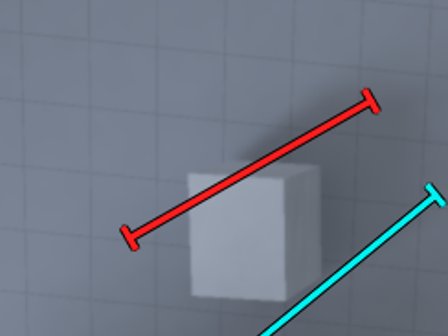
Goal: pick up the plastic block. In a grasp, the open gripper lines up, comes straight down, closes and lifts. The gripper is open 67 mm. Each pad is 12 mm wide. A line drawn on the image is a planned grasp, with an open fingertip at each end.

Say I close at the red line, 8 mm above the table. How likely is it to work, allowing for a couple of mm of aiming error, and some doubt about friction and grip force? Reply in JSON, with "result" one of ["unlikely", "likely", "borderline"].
{"result": "unlikely"}
